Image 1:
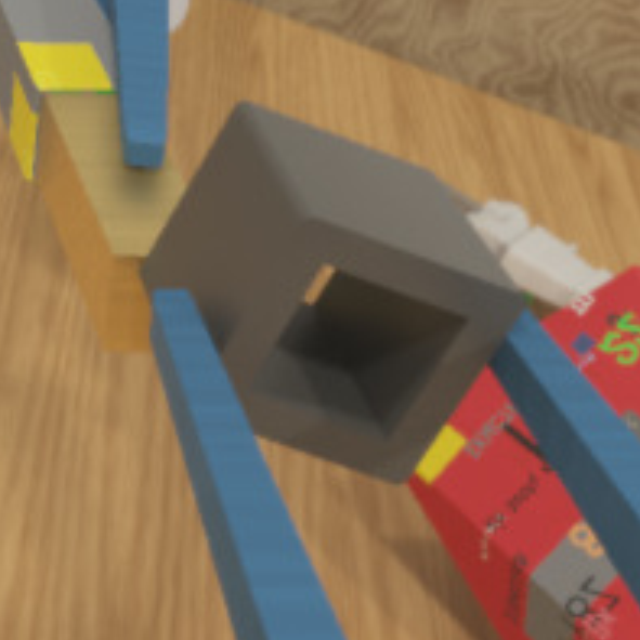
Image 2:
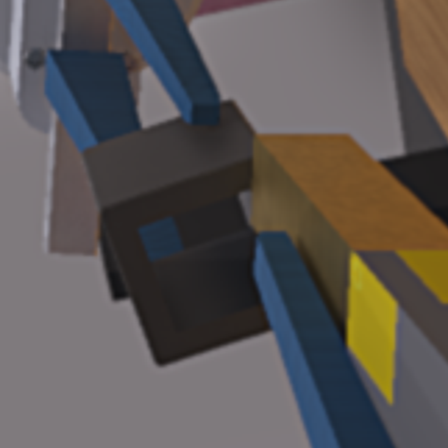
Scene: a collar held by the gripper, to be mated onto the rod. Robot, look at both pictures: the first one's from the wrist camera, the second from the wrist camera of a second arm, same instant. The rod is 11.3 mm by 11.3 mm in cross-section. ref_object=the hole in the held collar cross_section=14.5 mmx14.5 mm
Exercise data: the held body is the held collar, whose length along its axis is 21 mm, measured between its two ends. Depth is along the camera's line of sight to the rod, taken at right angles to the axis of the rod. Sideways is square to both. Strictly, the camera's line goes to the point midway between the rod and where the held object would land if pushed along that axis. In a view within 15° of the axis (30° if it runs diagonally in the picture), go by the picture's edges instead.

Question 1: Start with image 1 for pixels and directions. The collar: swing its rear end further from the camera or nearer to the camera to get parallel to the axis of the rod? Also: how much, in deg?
Nearer, 2°
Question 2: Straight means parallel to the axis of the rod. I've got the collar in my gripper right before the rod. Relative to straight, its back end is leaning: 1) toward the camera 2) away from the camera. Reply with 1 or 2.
2
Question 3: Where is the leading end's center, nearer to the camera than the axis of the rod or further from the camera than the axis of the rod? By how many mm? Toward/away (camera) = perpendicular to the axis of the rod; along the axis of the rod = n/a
Nearer, 2.9 mm
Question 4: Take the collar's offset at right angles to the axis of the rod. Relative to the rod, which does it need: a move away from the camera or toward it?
away
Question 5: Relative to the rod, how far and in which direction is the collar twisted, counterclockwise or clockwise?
It's twisted 21° clockwise.
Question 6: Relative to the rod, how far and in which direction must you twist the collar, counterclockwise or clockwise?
Twist it 21° counterclockwise.
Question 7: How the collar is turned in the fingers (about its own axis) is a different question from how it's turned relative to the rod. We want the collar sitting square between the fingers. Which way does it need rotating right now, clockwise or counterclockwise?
It needs rotating counterclockwise, by 23°.
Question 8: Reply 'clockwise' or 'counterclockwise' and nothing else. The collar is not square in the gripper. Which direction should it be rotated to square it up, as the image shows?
counterclockwise
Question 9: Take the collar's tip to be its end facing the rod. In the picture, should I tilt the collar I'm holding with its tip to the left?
Yes
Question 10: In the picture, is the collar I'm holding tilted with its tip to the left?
No
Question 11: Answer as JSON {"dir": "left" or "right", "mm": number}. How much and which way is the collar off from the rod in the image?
{"dir": "right", "mm": 14.5}
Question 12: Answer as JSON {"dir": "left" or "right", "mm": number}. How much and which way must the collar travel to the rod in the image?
{"dir": "left", "mm": 14.5}
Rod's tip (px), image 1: (163,304)
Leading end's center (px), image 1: (284,224)
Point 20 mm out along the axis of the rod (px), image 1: (221,430)
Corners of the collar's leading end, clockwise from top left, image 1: (238,95), (439,172), (327,346), (133,275)
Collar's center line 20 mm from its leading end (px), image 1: (353,351)
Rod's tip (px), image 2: (299,178)
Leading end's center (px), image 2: (213,261)
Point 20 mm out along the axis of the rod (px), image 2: (253,125)
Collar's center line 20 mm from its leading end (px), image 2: (183,199)
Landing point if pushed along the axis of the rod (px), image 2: (214,264)
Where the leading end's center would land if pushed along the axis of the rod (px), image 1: (282,221)
